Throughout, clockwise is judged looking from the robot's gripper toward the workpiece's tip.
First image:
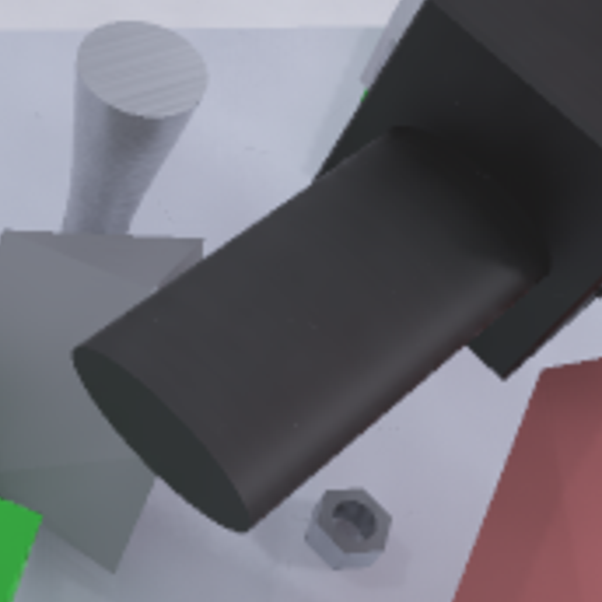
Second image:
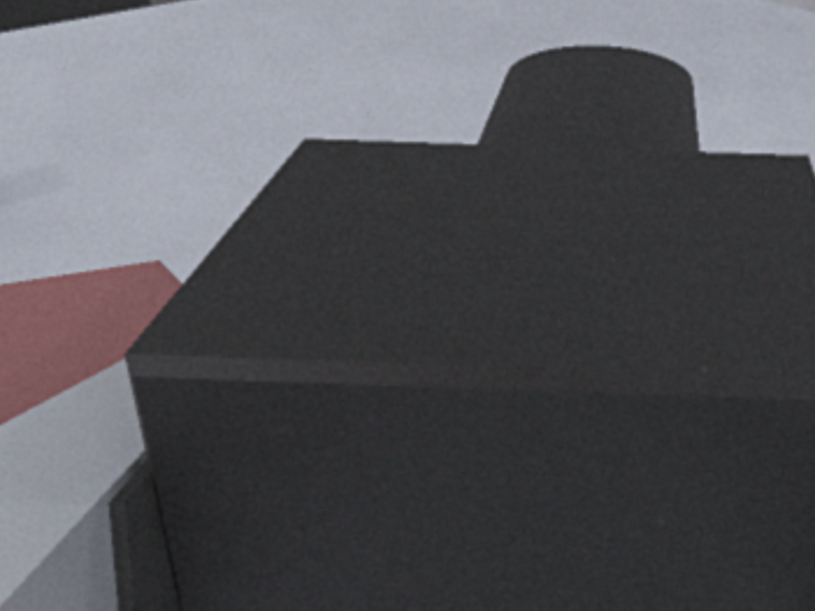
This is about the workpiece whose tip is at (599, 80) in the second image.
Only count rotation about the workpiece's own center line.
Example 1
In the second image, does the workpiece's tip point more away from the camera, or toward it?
away
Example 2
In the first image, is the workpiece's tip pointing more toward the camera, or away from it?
toward
